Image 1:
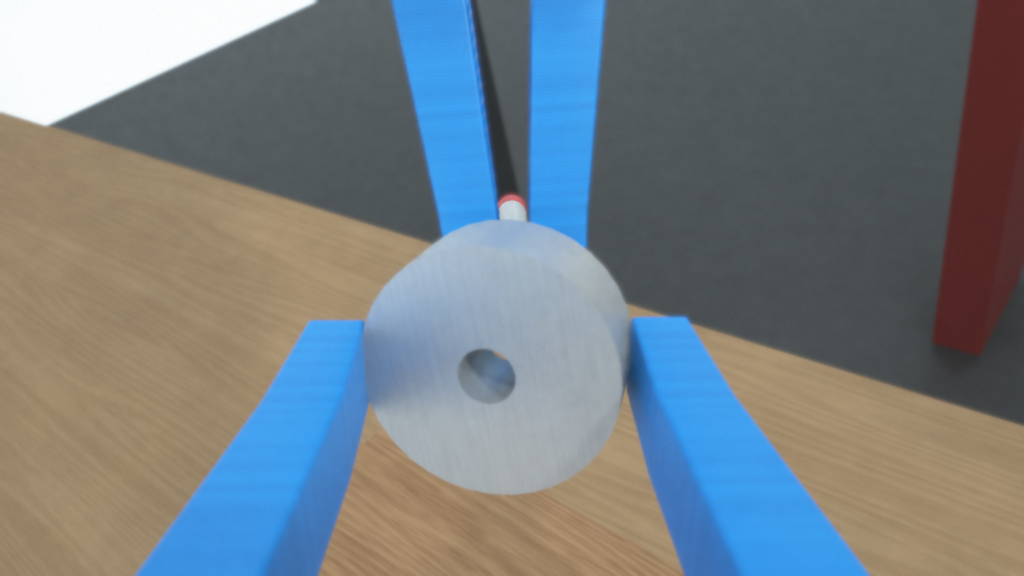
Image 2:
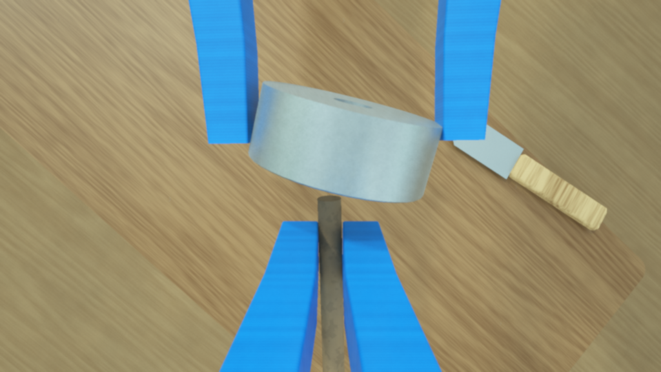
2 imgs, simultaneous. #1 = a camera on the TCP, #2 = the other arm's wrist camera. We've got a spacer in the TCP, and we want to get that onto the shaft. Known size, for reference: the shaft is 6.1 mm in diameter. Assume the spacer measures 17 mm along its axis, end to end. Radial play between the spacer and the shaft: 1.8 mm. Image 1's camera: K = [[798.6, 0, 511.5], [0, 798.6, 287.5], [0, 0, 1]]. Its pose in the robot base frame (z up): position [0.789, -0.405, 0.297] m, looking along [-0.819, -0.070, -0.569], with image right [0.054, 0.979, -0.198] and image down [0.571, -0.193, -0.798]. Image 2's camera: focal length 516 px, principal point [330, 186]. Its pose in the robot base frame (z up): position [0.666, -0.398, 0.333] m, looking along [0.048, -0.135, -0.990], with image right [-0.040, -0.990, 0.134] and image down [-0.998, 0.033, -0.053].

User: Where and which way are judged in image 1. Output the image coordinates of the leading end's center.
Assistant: [511, 336]
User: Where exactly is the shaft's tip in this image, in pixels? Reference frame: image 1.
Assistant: [522, 342]
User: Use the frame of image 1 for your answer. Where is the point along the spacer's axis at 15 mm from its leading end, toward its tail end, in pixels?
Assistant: [489, 371]
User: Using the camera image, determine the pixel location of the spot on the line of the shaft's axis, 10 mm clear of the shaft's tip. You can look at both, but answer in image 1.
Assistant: [524, 363]
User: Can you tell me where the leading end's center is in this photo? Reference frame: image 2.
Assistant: [336, 171]
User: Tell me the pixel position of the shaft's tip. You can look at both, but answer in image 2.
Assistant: [329, 198]
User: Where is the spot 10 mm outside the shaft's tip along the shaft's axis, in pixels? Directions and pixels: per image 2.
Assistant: [328, 160]
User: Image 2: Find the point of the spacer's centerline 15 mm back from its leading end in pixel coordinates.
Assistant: [351, 112]
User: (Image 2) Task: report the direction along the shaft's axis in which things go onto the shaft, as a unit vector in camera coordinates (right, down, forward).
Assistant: [0.02, 0.97, 0.24]
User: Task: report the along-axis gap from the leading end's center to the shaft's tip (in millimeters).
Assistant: 7.9 mm
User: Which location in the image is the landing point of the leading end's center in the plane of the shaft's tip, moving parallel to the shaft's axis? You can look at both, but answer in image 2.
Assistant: [336, 202]
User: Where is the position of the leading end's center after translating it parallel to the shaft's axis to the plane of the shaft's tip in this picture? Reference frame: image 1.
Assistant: [511, 321]
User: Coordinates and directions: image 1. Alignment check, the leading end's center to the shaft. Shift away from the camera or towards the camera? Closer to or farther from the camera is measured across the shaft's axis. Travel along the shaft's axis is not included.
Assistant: away
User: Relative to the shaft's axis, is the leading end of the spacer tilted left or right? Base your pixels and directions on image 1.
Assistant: right
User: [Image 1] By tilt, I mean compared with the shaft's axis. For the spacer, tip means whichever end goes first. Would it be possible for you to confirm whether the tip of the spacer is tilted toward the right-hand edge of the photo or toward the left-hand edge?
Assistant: It is tilted toward the right-hand edge.
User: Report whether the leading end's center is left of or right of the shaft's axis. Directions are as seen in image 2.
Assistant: right
